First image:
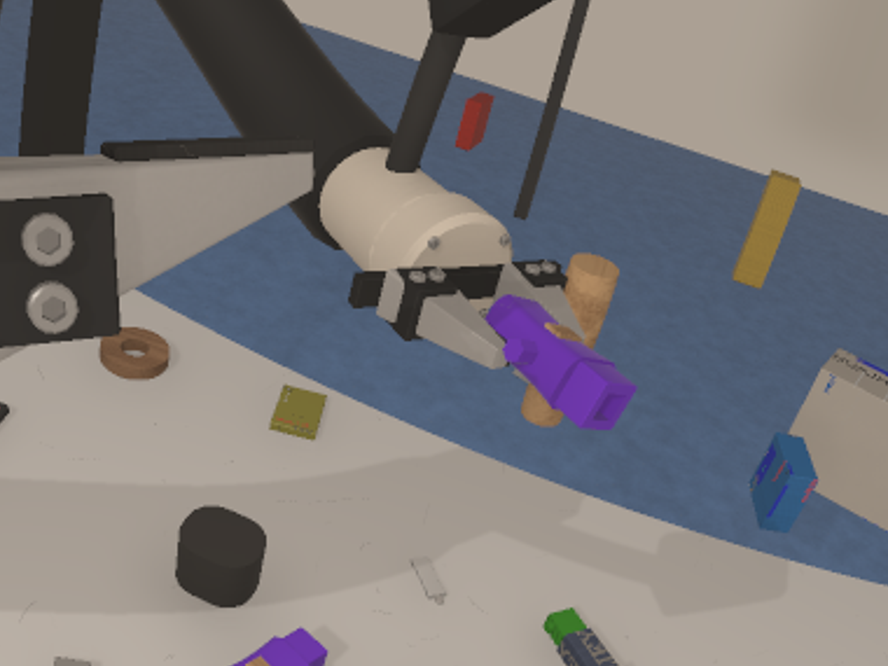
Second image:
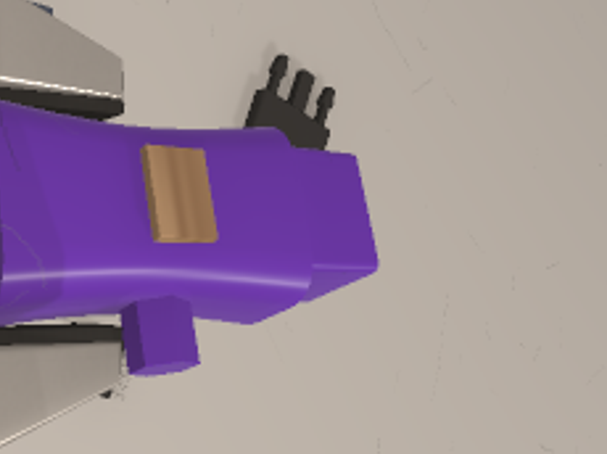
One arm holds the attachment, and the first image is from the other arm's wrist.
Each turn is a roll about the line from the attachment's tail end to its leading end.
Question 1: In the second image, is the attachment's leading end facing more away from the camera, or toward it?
Away
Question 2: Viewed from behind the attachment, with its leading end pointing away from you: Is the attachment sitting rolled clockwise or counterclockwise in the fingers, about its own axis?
Counterclockwise
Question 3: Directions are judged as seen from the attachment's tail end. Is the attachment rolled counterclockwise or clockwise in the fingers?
Counterclockwise
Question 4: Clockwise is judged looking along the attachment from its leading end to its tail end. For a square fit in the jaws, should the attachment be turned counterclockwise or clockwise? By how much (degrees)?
Counterclockwise, 16.4°
